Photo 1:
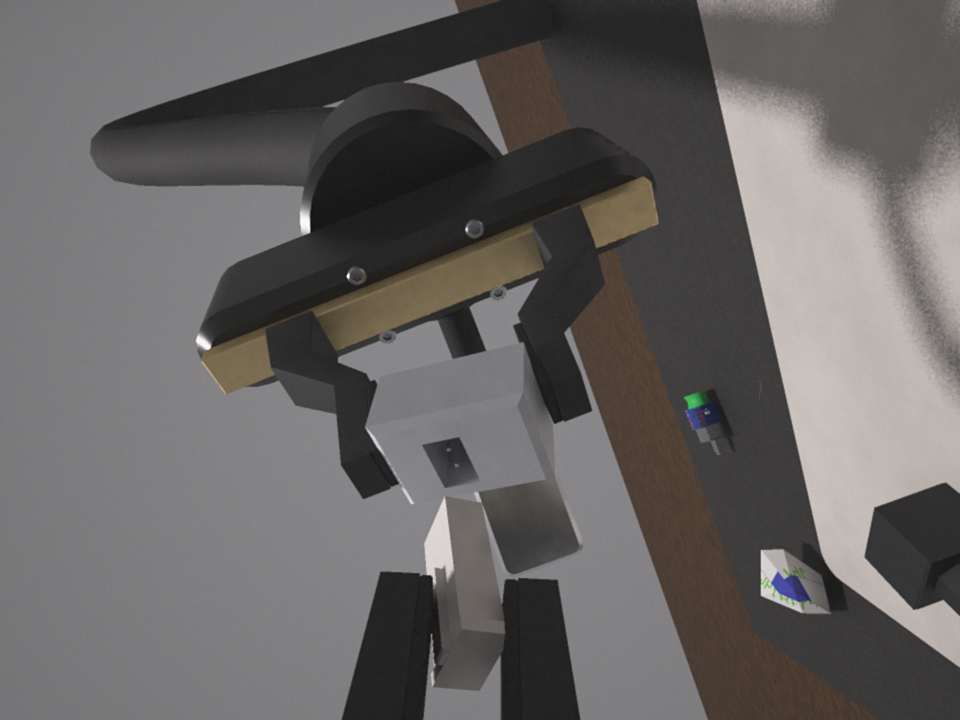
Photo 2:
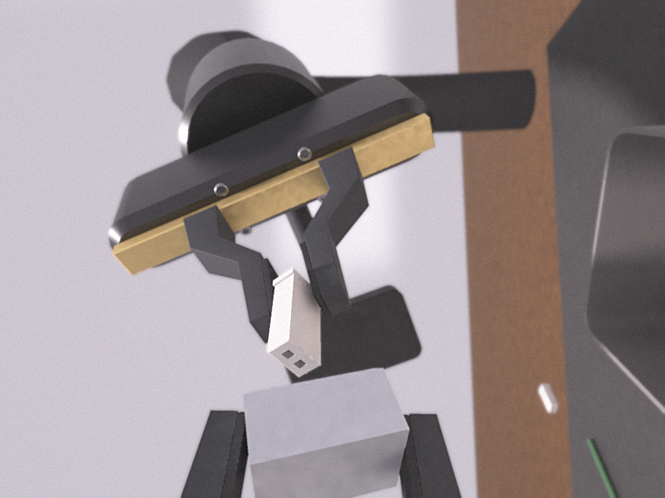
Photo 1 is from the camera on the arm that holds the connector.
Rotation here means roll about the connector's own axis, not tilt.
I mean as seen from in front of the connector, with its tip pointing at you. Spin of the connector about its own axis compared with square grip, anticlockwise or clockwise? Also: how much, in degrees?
Anticlockwise, 18 degrees
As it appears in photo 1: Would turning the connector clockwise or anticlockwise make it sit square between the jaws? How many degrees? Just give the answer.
Anticlockwise, 18 degrees
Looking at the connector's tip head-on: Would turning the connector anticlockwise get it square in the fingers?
No
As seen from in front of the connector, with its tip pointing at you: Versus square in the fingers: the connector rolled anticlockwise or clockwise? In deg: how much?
Anticlockwise, 18 degrees
